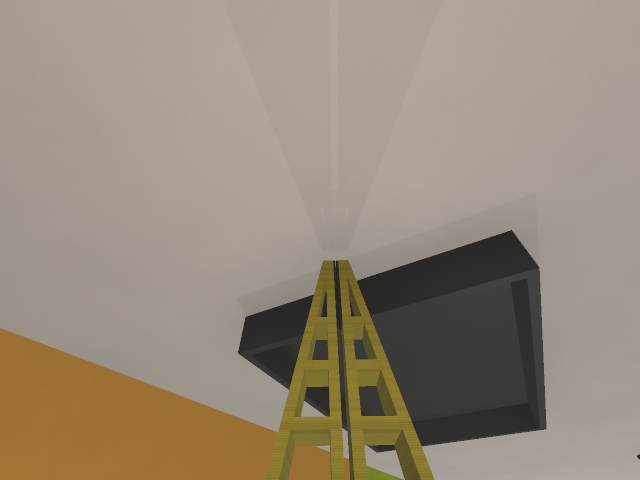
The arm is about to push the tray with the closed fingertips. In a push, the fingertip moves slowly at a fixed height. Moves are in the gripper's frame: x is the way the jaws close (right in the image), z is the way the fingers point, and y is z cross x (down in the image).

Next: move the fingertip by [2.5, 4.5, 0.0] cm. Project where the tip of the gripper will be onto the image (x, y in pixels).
[383, 326]

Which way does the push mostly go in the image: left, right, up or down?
down

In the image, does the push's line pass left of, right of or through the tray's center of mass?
Through it

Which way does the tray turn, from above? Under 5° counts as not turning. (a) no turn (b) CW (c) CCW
a

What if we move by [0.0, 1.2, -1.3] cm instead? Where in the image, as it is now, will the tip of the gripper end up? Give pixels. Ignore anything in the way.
[336, 309]

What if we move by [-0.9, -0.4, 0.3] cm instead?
[312, 254]

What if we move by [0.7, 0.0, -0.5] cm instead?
[352, 273]

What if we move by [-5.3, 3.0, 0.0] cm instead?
[221, 311]

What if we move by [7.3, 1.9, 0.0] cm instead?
[500, 292]
